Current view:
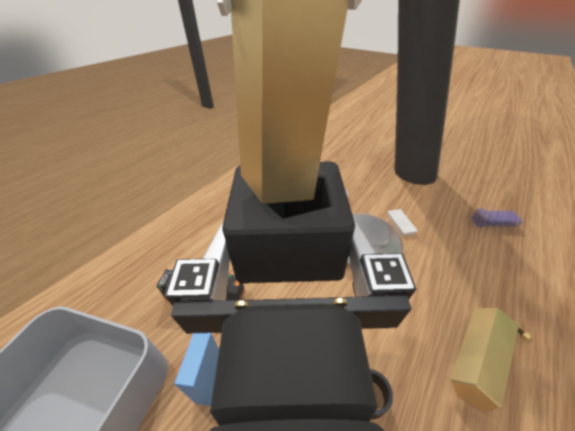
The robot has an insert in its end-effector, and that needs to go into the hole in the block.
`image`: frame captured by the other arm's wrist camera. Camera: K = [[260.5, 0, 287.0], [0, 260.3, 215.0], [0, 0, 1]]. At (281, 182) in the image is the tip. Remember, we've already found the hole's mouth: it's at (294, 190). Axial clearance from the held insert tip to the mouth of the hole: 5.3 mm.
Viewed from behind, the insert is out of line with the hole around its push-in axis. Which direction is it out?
Clockwise
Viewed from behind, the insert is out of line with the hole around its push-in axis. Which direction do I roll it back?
Counterclockwise
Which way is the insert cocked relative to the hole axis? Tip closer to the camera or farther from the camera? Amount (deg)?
Farther, 0.3°
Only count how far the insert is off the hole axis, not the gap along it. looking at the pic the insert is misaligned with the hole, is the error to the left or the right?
to the left
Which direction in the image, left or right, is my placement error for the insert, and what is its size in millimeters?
Left, 7 mm
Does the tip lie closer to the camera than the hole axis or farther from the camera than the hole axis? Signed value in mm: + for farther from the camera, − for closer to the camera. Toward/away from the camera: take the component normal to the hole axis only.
0
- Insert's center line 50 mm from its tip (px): (288, 66)
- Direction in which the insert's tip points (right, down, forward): [-0.07, 0.73, 0.68]
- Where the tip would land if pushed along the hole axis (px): (281, 190)
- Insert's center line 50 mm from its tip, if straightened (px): (275, 66)
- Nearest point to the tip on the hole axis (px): (294, 182)
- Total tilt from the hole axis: 5.4°
